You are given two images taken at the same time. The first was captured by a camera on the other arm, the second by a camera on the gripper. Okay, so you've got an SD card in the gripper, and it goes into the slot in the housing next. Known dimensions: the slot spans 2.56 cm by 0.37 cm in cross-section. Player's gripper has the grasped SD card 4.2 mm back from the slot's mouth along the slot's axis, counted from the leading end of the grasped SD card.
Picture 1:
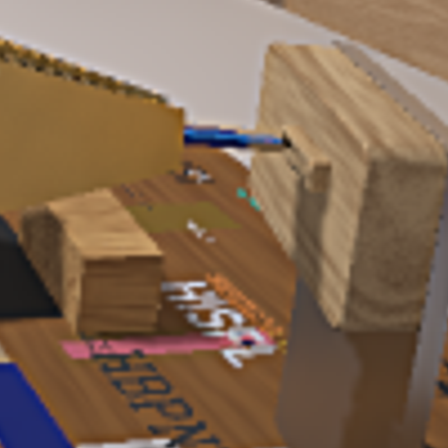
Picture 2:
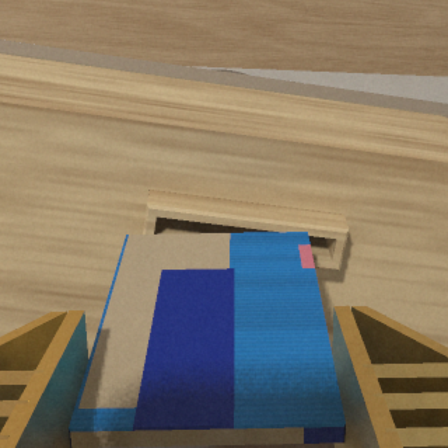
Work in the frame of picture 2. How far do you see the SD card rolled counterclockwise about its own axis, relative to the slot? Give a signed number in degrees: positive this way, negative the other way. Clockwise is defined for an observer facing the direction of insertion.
+9.9

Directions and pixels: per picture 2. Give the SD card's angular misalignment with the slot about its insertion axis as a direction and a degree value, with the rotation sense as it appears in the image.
anticlockwise 9.9 deg

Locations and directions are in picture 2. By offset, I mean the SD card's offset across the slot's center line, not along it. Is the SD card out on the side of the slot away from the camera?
No

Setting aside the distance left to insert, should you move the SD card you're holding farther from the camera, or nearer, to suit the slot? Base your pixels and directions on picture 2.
Farther

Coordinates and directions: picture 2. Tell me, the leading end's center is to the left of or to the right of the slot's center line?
Left

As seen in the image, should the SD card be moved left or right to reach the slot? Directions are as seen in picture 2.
Right

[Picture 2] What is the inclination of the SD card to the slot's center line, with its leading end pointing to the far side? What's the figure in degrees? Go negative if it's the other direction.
+1.7

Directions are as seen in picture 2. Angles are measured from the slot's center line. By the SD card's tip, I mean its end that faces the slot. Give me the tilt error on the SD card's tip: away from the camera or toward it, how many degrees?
Away from the camera, 1.7°
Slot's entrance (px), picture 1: (294, 156)
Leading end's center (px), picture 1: (274, 141)
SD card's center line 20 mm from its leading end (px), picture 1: (188, 133)
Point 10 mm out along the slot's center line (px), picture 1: (252, 154)
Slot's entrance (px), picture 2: (245, 239)
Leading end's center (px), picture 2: (217, 239)
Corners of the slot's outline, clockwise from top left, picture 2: (156, 216), (337, 239), (331, 261), (153, 239)
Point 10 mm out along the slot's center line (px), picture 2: (248, 284)
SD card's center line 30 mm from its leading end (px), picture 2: (208, 419)
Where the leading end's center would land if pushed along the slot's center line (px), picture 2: (217, 222)
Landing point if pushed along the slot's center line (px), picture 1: (291, 142)

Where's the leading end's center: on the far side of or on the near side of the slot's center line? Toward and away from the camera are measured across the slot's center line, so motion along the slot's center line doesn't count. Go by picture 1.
Far side

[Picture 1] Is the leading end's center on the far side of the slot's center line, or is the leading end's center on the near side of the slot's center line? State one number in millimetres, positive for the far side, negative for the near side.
+4
